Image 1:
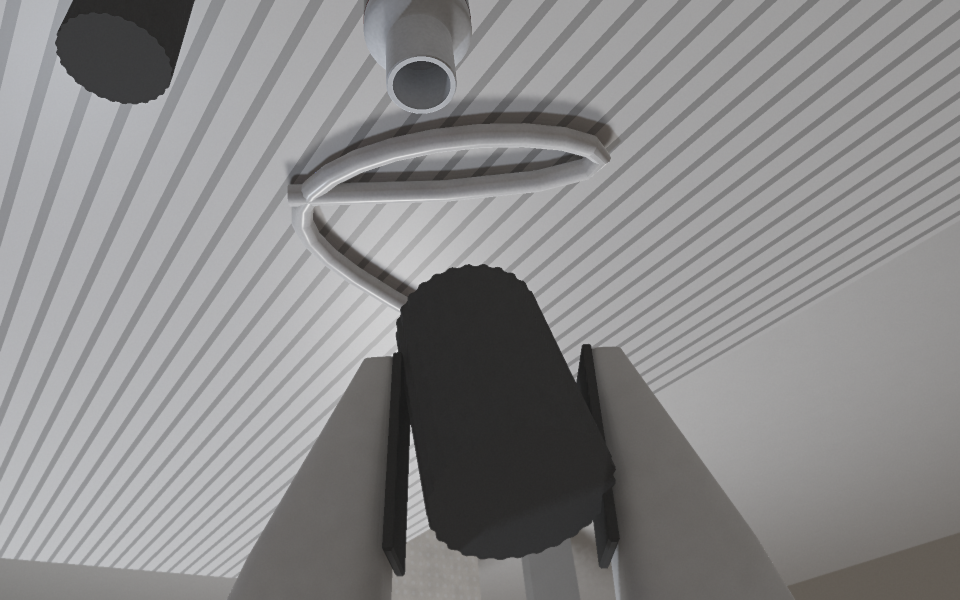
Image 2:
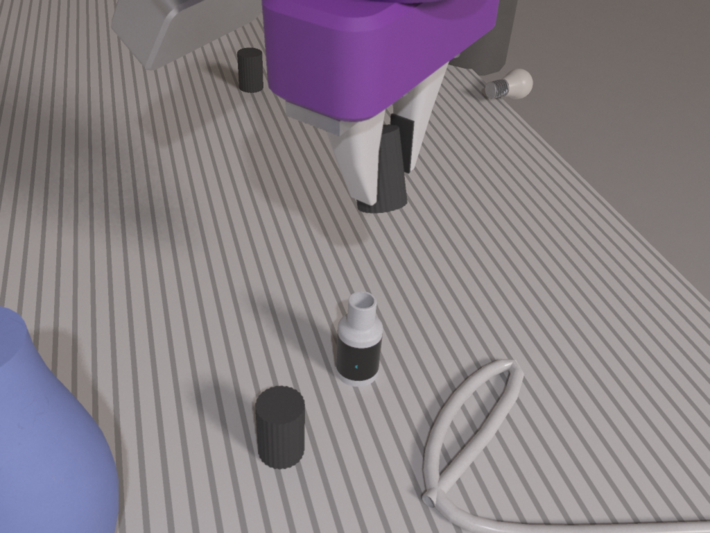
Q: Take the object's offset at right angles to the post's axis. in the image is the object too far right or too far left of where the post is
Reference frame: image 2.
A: too far right
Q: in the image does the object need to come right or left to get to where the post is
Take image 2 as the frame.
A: left
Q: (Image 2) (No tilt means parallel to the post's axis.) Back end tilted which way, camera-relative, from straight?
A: Away from the camera.
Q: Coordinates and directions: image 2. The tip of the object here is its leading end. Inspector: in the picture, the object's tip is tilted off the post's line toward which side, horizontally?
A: Right
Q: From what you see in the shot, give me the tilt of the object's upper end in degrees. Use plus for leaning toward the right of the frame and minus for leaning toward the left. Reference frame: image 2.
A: -12°
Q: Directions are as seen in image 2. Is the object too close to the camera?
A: No.
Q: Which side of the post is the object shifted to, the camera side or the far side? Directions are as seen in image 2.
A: The far side, 1.8 mm.
